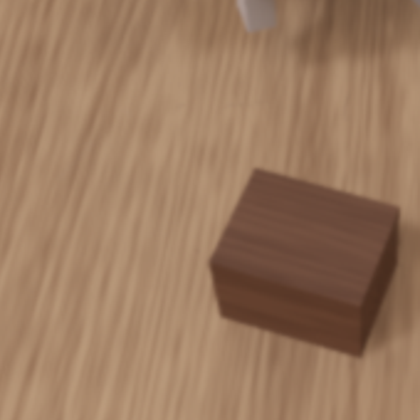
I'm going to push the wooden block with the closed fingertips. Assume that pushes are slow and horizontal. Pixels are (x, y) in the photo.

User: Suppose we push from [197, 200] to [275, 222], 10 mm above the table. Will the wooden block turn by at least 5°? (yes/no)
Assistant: yes
